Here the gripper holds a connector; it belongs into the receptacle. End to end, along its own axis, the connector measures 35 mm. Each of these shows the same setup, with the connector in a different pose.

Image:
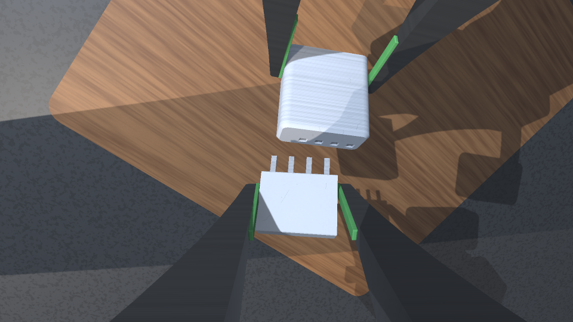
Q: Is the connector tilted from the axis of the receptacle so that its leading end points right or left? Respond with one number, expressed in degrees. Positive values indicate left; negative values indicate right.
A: 0

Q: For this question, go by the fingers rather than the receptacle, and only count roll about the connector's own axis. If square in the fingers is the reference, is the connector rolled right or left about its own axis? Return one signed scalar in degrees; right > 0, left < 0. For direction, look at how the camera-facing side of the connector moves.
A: -4

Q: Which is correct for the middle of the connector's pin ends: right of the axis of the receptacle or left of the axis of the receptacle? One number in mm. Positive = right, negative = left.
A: -12.1
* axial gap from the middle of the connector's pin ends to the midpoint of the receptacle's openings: 11.7 mm

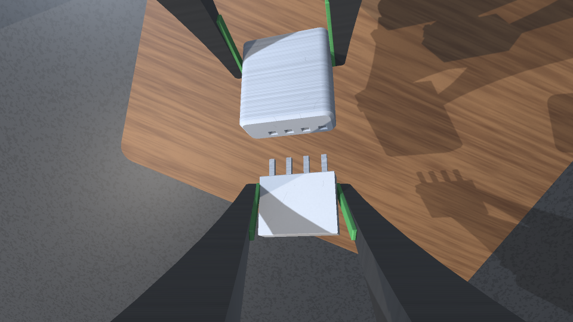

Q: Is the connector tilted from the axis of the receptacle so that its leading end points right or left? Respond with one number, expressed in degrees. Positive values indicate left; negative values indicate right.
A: 0

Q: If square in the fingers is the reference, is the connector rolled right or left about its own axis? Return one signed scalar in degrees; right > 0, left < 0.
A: -15

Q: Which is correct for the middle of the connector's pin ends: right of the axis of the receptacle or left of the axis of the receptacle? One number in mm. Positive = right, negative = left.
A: 0.0
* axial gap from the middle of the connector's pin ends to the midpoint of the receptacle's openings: 13.6 mm

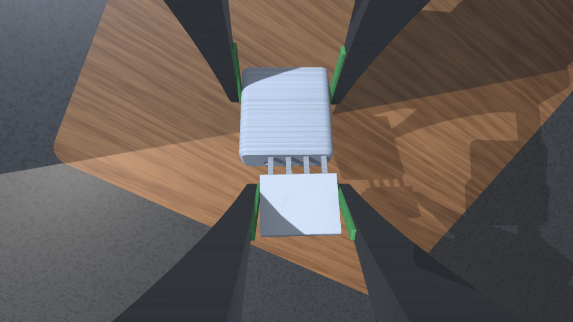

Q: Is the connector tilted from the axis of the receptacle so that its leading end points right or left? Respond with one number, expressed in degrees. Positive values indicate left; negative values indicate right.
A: 1

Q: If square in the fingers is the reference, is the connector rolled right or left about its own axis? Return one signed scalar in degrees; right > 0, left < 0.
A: 0

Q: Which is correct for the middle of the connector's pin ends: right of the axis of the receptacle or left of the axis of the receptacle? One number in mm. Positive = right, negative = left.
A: 1.8
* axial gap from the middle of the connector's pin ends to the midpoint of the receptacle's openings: 0.4 mm

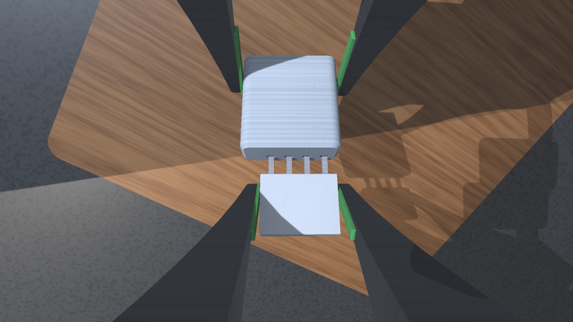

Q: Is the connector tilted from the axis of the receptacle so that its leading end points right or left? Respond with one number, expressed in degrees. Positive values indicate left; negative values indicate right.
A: 0

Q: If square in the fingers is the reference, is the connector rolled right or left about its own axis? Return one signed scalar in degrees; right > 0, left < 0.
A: 0

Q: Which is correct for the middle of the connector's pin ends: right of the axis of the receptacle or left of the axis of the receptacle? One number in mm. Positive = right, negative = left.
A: 0.0
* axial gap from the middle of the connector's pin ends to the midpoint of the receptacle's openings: 0.1 mm

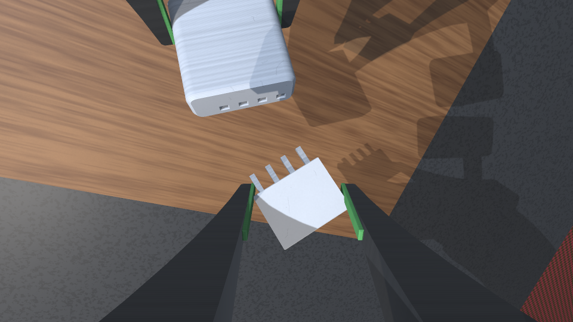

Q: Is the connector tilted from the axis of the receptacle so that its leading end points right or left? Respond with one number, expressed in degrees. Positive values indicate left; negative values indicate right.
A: 18

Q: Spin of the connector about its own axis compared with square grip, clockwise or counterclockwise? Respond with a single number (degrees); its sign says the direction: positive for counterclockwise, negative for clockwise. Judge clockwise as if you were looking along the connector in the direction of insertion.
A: -1

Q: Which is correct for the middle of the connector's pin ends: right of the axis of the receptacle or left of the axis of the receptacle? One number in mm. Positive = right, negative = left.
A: 2.9
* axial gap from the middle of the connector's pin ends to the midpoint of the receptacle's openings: 23.5 mm

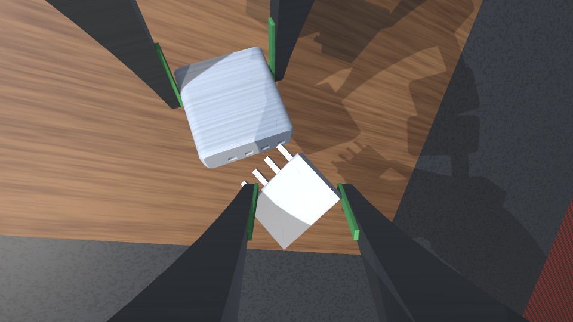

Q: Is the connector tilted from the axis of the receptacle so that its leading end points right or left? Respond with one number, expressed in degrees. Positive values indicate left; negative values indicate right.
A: 21

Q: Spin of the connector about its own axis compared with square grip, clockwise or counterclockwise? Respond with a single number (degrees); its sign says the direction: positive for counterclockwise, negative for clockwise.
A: 24

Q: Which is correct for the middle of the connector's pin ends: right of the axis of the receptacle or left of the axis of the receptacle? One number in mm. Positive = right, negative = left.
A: -0.6
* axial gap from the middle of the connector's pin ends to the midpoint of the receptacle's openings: 8.0 mm

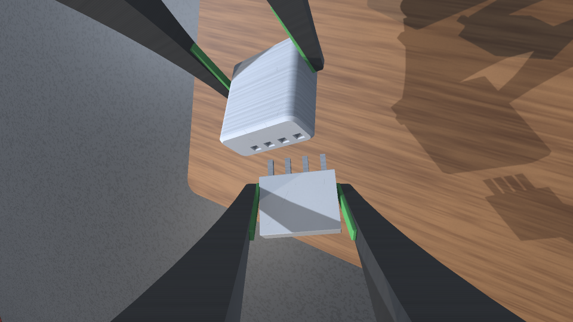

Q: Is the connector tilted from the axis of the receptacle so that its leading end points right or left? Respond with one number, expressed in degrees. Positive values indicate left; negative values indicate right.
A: 7

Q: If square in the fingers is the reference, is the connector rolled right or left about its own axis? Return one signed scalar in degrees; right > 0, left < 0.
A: -10

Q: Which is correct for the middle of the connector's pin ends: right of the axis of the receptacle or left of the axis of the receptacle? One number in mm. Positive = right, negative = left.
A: 9.7
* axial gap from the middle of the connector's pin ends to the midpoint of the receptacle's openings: 4.0 mm

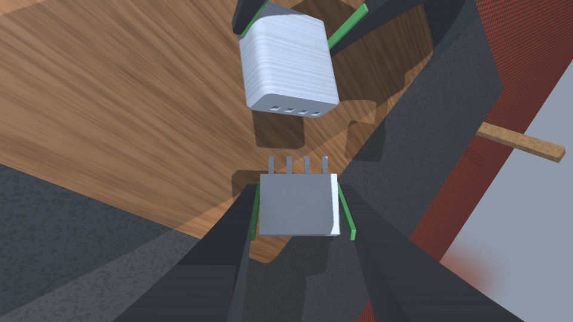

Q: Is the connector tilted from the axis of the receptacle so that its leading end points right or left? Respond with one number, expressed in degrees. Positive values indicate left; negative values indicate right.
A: -7

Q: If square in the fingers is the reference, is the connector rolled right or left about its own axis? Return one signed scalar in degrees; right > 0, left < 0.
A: 0

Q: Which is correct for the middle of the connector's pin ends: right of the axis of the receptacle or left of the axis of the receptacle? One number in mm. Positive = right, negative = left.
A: -2.9
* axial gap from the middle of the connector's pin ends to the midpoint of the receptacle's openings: 22.5 mm
